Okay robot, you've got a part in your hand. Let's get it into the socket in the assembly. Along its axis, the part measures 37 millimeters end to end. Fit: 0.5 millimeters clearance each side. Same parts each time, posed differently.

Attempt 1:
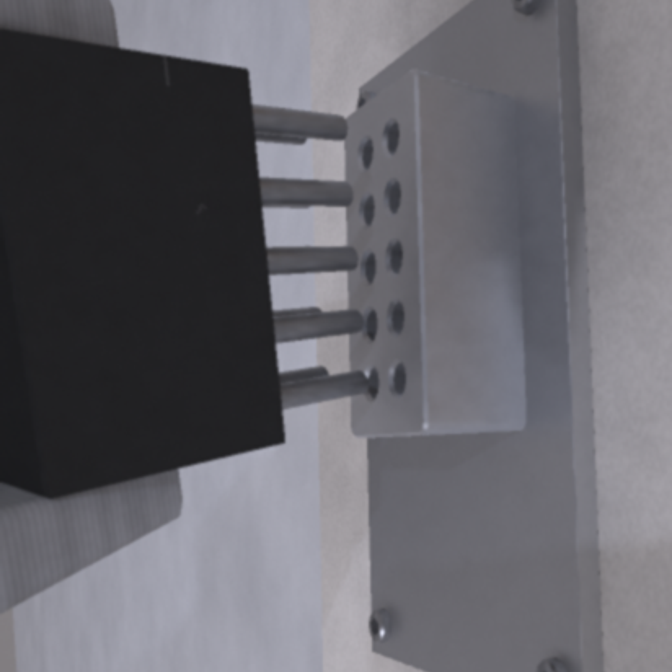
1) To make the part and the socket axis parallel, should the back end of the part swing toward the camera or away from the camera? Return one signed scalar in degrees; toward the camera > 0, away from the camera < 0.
-14.7
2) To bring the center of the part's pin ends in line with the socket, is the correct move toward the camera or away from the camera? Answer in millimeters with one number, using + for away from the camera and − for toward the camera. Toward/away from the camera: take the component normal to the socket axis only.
0

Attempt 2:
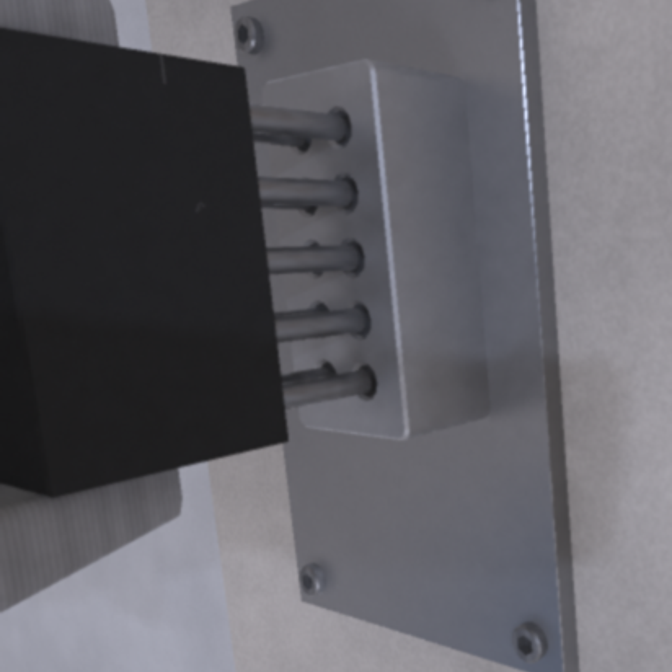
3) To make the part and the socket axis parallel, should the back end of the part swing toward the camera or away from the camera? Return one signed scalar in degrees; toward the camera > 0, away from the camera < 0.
0.0
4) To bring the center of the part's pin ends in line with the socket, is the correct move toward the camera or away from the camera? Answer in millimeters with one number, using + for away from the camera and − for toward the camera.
0

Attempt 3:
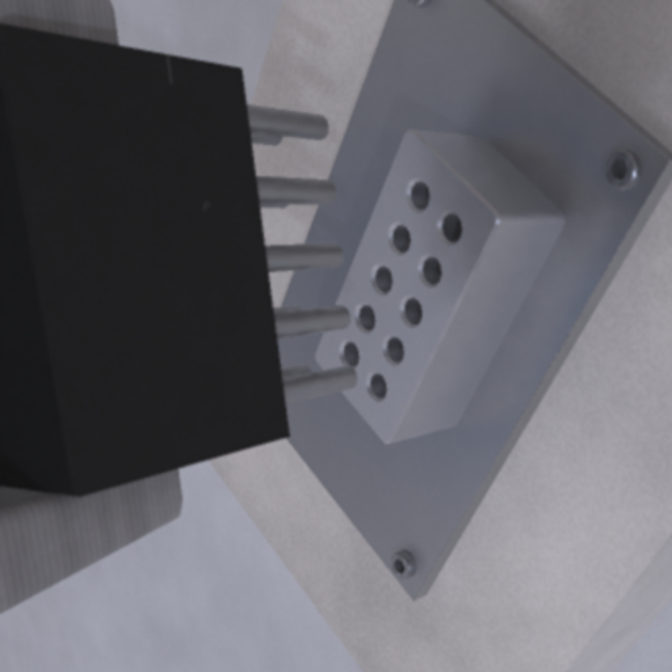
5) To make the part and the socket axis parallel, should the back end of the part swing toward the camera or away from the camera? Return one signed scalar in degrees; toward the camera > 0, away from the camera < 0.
-8.1
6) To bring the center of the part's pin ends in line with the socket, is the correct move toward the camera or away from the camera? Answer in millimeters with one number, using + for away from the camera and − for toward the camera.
+8

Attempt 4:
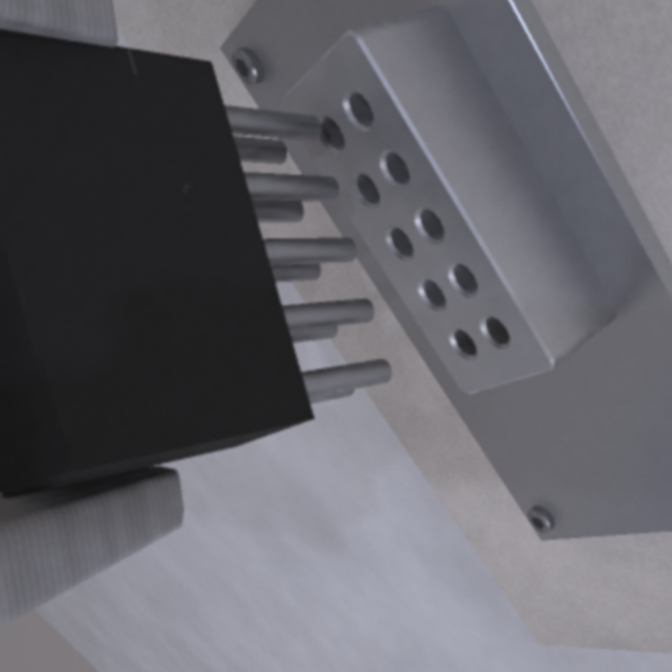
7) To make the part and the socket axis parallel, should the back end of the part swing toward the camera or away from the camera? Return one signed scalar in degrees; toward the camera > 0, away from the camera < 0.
-9.0
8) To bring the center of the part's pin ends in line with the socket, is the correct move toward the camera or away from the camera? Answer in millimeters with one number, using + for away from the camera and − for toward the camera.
-7

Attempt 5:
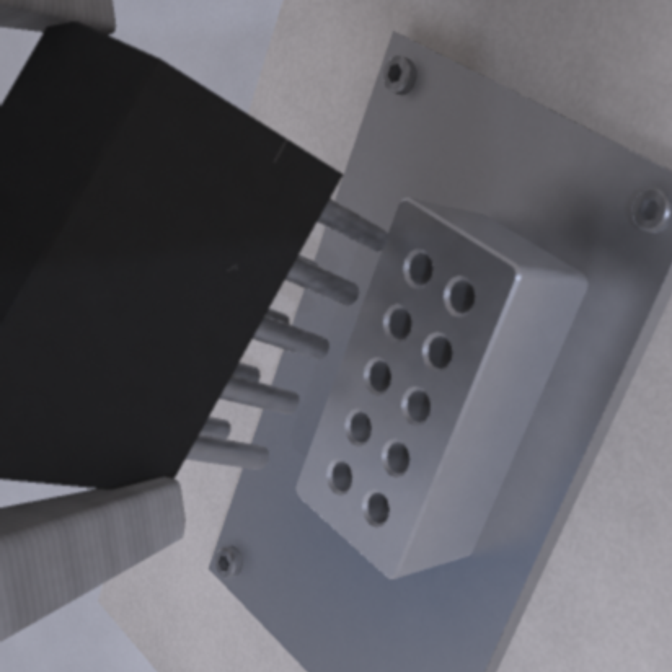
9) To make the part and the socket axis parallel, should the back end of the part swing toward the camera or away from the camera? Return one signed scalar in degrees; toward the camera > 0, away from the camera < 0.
-8.5
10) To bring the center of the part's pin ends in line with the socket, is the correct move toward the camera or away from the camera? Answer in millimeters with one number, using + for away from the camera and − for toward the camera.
-11

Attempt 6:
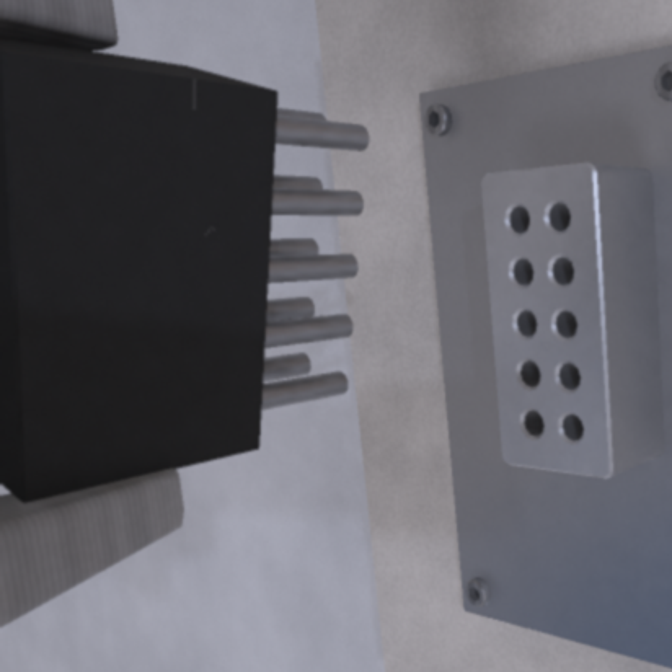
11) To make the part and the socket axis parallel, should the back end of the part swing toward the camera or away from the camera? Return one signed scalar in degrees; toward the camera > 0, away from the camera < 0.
0.0
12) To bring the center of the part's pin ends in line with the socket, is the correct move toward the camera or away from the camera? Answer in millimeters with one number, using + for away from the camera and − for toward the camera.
-10

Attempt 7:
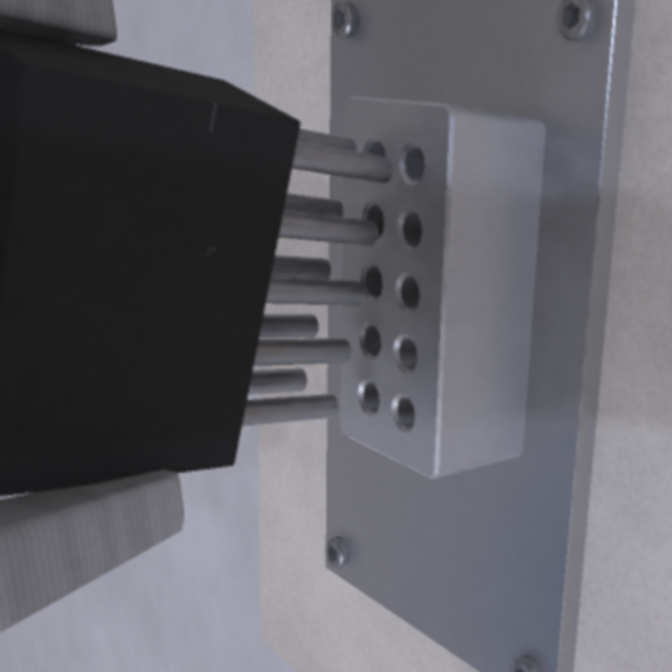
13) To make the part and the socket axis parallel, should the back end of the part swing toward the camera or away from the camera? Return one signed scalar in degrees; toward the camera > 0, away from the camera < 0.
-1.7
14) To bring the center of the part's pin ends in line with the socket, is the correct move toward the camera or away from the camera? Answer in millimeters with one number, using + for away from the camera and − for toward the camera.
-4
